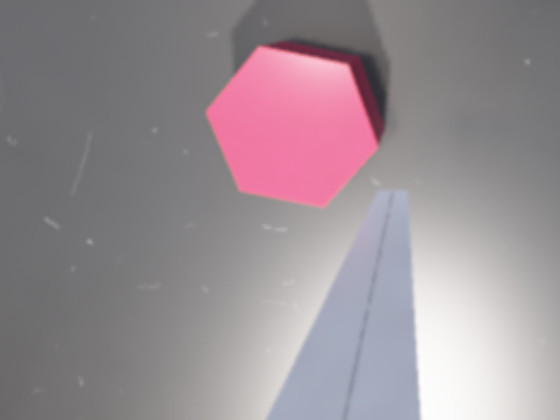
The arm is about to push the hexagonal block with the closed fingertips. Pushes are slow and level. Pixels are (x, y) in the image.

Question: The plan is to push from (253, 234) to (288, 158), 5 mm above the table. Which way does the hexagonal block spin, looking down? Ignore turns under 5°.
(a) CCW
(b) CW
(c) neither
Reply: c
